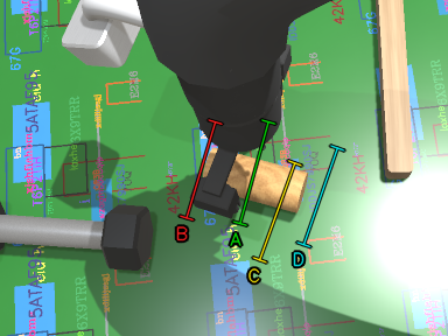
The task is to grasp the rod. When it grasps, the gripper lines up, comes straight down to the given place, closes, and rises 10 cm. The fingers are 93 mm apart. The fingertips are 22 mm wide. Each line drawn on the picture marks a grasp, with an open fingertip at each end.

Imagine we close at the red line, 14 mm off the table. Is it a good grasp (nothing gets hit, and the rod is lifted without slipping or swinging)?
Yes
